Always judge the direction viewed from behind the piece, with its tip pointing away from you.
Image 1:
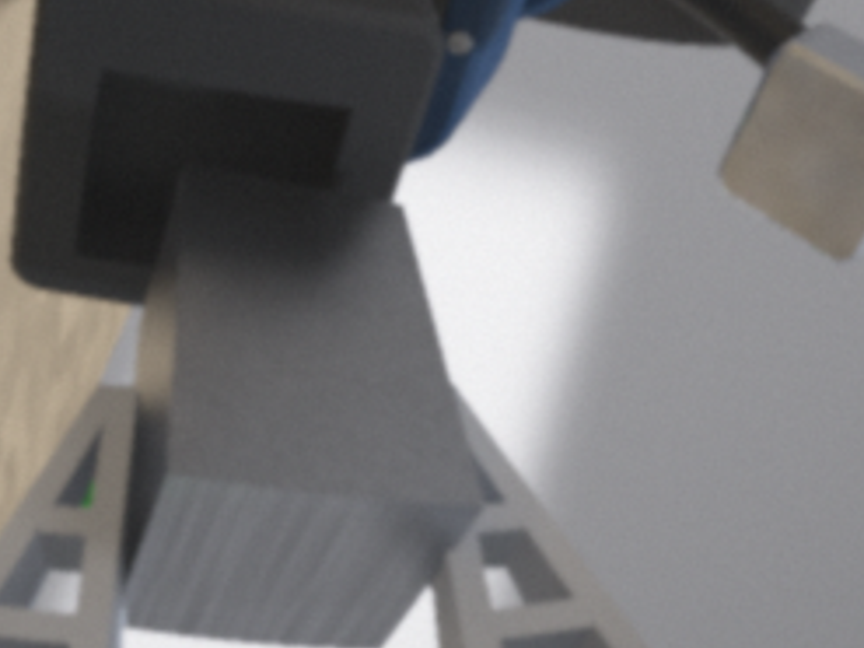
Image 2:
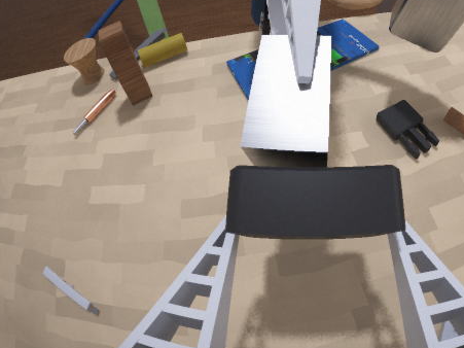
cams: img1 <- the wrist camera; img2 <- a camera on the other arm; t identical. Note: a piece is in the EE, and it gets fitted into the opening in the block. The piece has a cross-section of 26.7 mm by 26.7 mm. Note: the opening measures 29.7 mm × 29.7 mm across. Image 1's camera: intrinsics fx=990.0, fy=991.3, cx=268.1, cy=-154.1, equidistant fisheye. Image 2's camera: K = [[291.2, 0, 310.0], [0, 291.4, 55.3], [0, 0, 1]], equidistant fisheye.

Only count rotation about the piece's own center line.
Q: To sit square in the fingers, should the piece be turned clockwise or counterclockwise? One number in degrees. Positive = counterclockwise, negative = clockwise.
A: 14

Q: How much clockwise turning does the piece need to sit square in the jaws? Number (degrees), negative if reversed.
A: -14
